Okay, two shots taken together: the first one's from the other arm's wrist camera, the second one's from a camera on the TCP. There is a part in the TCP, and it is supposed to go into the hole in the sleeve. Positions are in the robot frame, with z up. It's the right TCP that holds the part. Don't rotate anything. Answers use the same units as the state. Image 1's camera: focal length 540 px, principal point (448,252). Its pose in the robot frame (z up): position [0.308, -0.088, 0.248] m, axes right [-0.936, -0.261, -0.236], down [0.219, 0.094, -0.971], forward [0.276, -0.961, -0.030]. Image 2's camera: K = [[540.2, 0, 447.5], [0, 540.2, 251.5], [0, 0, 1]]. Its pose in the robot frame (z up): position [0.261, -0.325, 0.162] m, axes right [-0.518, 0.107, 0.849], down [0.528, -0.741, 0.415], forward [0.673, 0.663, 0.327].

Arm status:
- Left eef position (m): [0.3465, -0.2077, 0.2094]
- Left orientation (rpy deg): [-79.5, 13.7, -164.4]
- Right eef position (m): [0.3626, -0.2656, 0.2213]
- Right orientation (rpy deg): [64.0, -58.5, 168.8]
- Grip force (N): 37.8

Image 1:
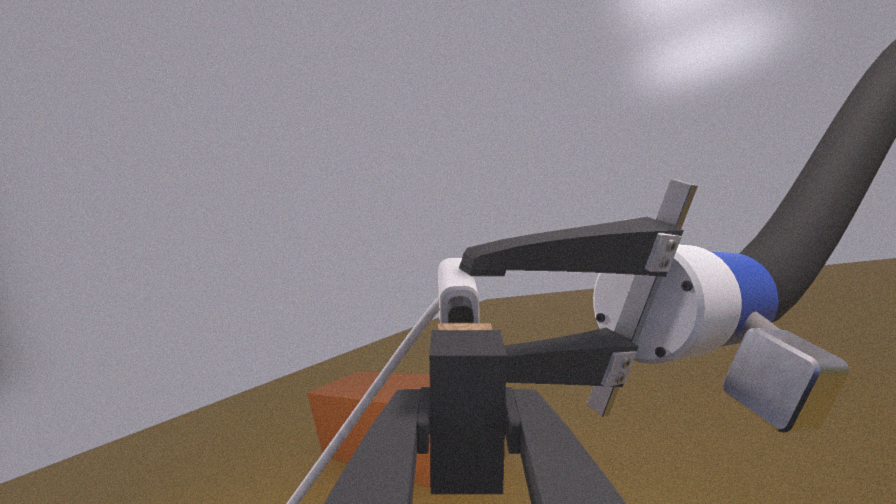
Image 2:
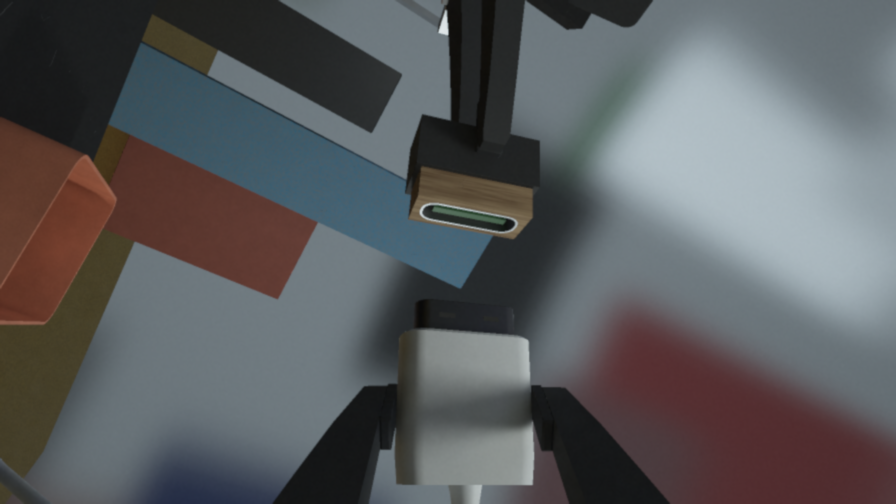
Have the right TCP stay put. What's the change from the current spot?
[0.0000, 0.0000, 0.0000]
